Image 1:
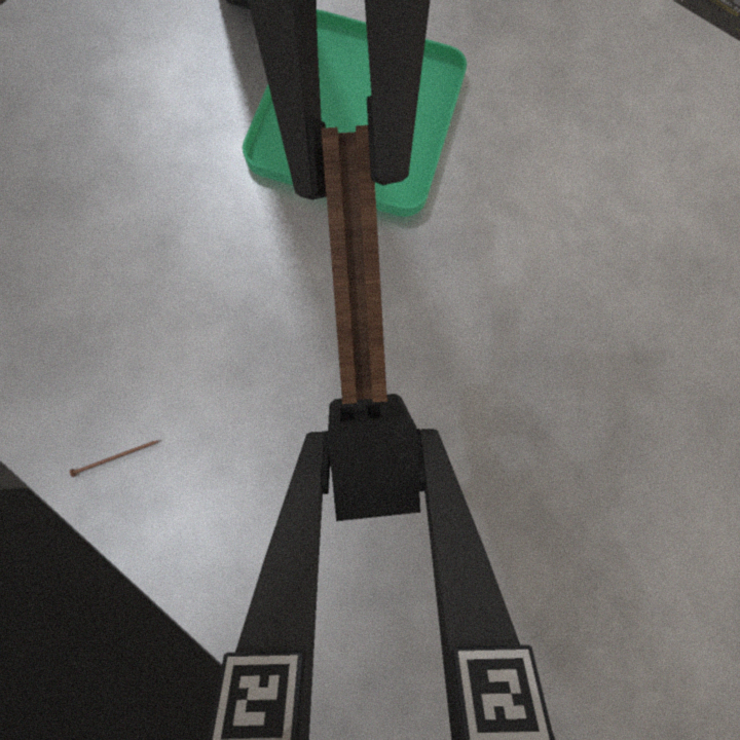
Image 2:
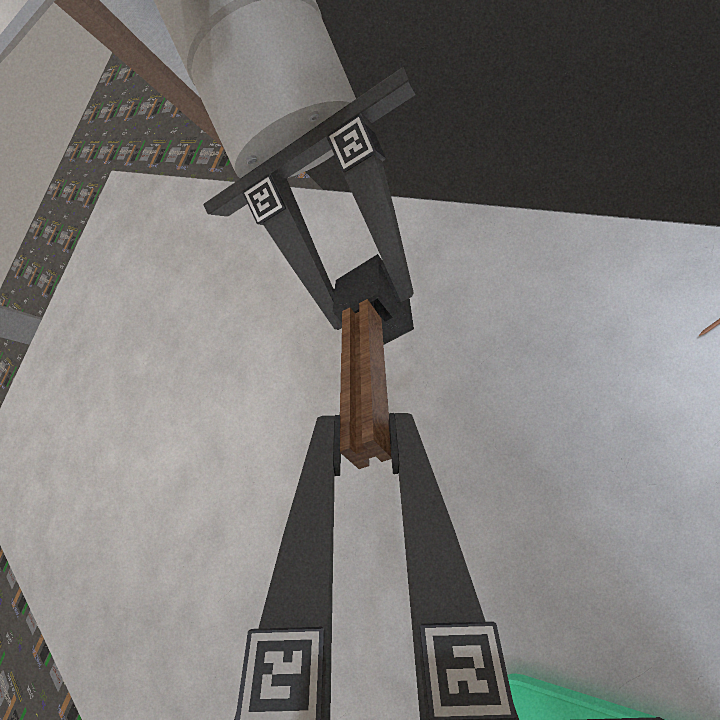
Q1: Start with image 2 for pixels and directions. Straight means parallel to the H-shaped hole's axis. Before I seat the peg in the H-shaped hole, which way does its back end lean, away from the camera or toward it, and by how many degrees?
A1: Away from the camera, by 3 degrees.
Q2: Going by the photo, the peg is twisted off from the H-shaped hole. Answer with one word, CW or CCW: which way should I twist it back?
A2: CCW
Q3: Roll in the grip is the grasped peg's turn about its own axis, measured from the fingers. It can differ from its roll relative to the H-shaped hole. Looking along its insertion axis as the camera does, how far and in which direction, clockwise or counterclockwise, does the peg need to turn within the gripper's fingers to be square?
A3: It needs to turn 29° clockwise in the fingers.
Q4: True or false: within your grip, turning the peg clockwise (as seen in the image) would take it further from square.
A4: False
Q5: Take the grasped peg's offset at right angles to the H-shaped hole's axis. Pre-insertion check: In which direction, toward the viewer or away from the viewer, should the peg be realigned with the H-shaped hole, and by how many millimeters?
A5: Away from the viewer, 5.1 mm
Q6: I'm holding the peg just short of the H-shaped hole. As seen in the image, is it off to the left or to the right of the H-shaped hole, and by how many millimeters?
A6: To the left, 5.2 mm
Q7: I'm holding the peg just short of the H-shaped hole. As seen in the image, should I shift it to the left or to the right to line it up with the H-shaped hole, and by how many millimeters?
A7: To the right, 5.2 mm
